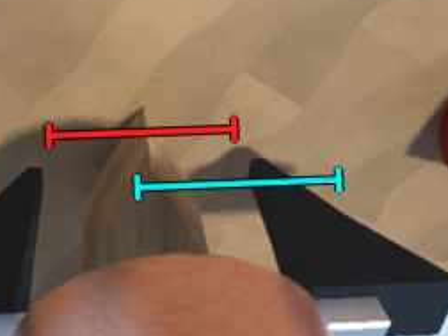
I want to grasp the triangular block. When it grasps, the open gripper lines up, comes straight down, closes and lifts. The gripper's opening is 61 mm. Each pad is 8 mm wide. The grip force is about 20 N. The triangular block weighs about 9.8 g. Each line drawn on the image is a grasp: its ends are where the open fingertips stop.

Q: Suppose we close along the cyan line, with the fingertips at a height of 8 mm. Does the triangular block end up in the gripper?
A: No
